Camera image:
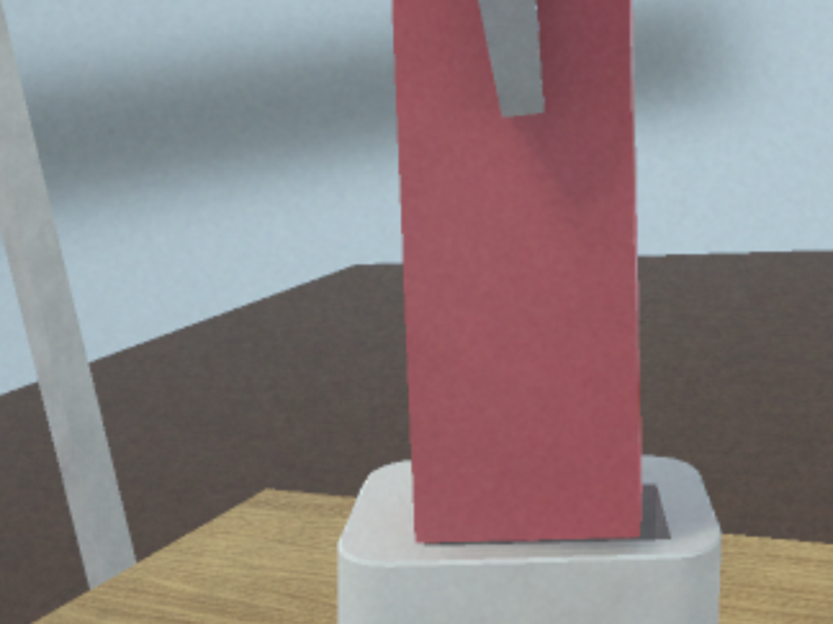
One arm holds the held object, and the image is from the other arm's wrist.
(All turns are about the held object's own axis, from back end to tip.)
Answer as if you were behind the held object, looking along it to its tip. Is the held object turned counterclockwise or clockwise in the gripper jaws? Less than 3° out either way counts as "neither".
Clockwise
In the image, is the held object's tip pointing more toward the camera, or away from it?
Away
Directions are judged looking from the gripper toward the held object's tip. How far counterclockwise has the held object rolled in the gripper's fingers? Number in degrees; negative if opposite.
-6
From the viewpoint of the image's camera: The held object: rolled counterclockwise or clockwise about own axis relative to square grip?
Clockwise
